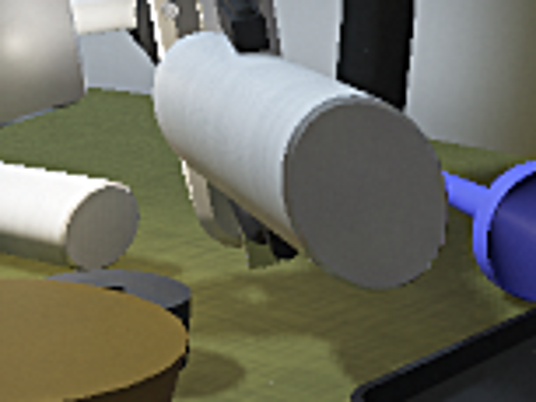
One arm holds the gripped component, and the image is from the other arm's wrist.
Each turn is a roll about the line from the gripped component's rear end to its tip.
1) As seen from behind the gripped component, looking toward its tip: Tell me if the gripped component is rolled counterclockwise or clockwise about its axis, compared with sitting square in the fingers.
clockwise
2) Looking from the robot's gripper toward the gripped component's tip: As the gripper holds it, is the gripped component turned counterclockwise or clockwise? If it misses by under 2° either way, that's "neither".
clockwise
